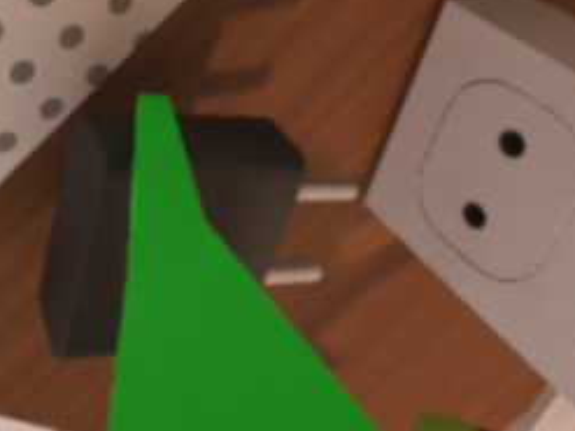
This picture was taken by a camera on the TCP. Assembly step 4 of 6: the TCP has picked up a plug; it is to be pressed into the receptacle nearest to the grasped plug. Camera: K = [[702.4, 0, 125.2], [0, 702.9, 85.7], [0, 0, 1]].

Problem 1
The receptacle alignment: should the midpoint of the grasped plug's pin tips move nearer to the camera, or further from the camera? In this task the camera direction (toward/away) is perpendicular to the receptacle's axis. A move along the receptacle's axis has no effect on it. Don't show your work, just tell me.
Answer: nearer
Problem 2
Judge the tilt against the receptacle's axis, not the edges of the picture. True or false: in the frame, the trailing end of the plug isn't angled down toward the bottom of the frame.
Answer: True
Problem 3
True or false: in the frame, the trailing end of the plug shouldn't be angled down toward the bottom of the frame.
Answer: False
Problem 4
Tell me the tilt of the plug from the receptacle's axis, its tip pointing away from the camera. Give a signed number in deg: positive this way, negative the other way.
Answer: 0
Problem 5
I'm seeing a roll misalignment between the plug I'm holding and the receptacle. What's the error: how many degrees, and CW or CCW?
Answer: 4° CCW
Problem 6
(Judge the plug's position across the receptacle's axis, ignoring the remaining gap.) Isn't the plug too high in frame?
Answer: No
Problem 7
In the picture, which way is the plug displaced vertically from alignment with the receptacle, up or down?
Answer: Down
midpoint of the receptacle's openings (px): (492, 180)
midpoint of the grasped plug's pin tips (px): (333, 229)
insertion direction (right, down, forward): [0.90, -0.12, 0.42]
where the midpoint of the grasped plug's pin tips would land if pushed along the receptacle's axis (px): (483, 189)
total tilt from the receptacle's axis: 10 degrees
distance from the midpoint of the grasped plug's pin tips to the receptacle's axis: 3 mm
